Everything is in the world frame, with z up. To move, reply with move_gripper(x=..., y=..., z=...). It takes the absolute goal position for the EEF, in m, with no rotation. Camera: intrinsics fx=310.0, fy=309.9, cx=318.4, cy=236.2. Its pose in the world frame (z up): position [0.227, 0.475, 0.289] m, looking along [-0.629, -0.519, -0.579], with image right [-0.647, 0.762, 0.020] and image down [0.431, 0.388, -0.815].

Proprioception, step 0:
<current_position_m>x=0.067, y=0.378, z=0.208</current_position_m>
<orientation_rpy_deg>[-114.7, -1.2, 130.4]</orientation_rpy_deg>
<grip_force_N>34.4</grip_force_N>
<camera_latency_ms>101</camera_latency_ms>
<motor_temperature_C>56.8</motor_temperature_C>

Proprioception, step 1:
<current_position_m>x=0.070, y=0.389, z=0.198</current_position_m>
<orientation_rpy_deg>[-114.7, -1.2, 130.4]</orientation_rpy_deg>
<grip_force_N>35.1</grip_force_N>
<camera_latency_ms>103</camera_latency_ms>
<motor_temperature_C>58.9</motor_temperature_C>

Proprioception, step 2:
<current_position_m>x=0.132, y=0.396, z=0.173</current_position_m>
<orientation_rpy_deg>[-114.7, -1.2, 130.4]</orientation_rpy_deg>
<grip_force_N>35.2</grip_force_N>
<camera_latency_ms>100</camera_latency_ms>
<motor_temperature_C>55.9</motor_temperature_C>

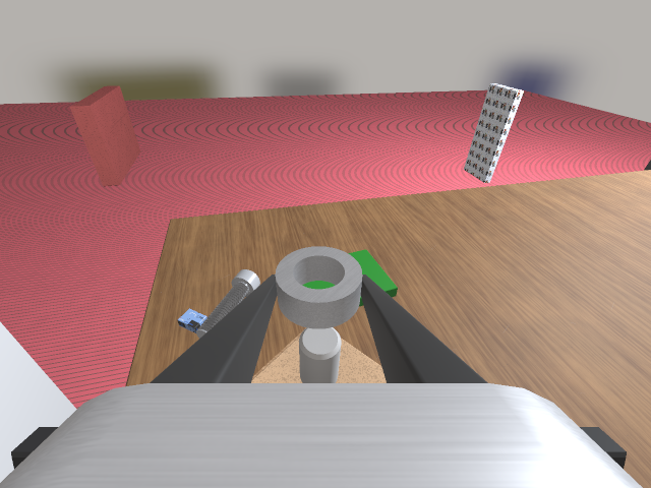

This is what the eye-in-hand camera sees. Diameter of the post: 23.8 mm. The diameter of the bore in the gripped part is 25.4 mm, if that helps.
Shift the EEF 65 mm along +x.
move_gripper(x=0.197, y=0.396, z=0.173)
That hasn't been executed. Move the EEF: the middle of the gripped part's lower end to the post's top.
move_gripper(x=0.135, y=0.400, z=0.145)
